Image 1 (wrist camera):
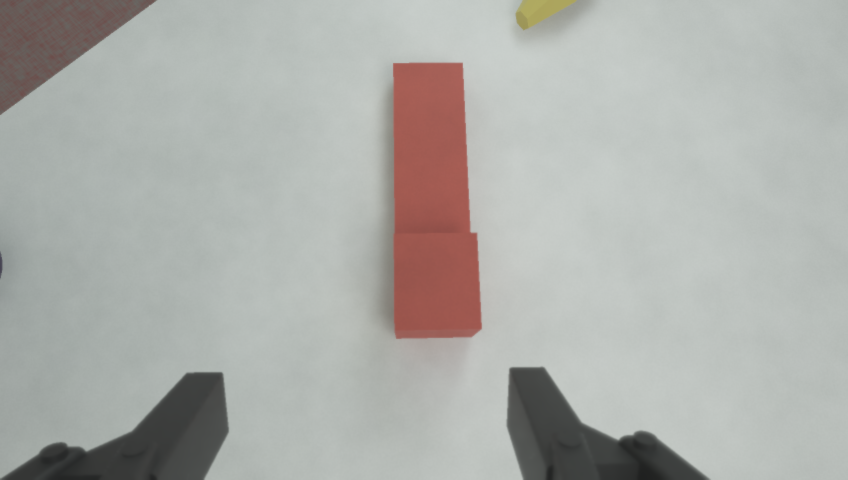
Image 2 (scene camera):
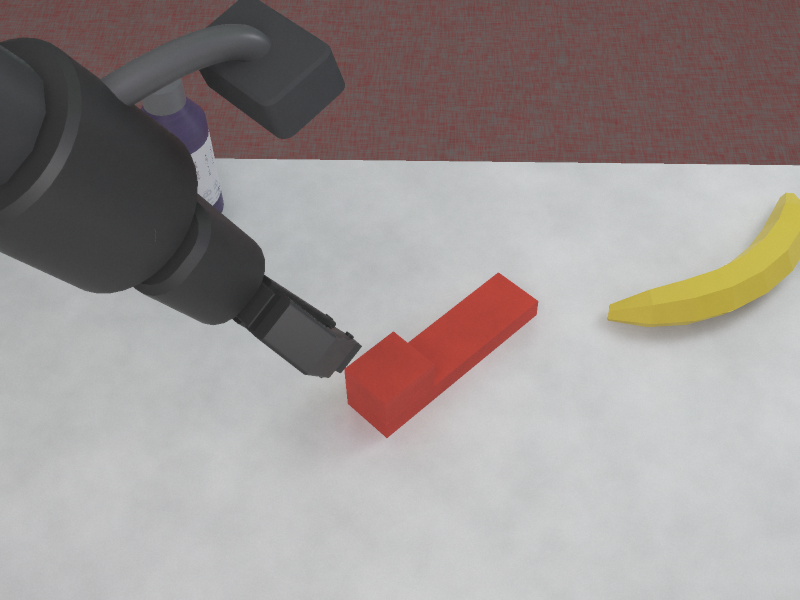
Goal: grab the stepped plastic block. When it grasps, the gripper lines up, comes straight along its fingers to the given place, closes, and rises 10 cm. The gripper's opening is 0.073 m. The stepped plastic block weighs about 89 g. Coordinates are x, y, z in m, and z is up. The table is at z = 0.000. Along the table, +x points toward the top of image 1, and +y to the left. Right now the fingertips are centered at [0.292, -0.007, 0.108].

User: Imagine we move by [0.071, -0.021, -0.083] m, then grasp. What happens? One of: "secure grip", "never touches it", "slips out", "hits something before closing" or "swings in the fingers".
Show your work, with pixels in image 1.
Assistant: Open fingertips: [350, 229] and [516, 228]
Their height above the table: 0.025 m
Way in: clear.
The fingers overlap it by 0.019 m from their tips.
Width at the pads: 0.034 m
Once gripped, the pads press on it head-on.
Weight: about 89 g
Center of mass: [432, 221]
The pads can hold that.
Answer: secure grip
